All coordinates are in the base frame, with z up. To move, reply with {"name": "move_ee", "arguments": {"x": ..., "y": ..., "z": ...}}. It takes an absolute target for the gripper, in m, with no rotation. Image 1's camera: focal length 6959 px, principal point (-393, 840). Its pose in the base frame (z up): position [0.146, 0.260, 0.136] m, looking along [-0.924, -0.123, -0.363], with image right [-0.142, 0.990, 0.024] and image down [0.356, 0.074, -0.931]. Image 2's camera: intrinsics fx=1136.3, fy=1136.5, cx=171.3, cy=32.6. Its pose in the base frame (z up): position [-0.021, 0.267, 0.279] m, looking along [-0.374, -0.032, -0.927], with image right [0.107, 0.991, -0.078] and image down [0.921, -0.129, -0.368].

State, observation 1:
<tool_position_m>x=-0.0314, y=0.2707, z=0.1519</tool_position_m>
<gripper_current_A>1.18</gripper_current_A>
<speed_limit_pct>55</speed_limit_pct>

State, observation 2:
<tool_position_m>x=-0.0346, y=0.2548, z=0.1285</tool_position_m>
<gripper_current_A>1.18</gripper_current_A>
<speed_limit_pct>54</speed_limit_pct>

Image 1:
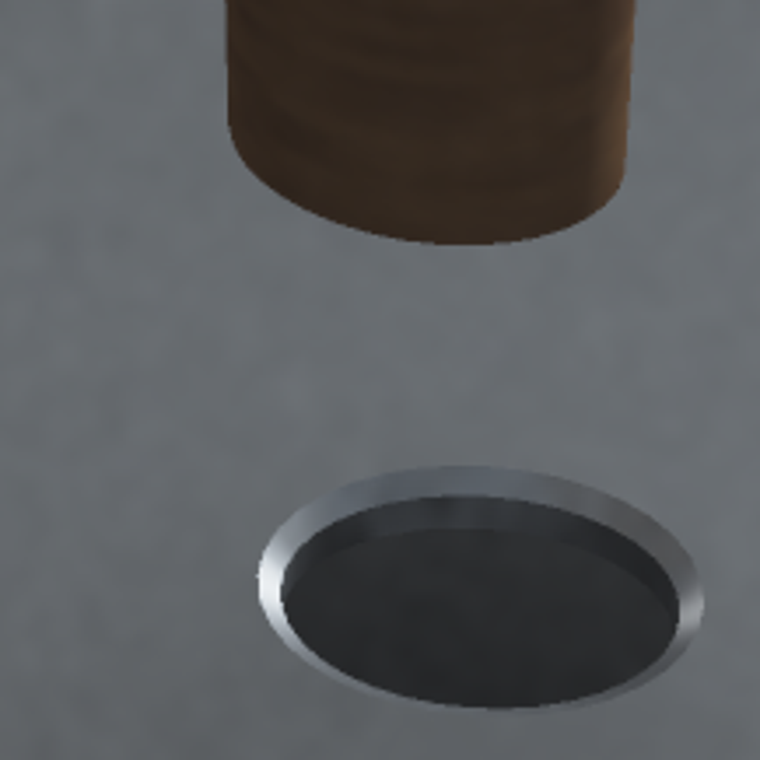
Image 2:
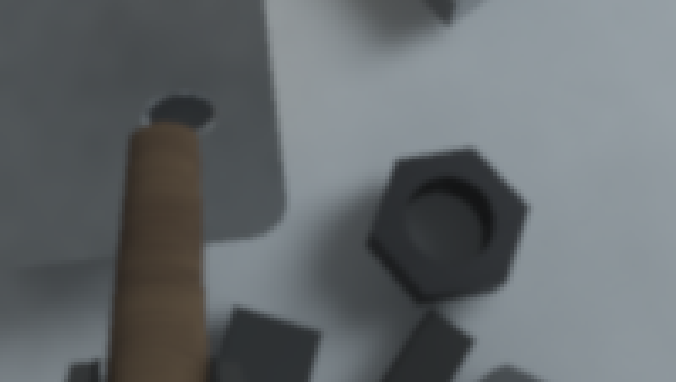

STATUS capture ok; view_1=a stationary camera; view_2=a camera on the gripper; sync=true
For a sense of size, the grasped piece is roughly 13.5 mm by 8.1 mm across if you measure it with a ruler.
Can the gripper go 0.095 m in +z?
{"name": "move_ee", "arguments": {"x": -0.0346, "y": 0.2548, "z": 0.2235}}
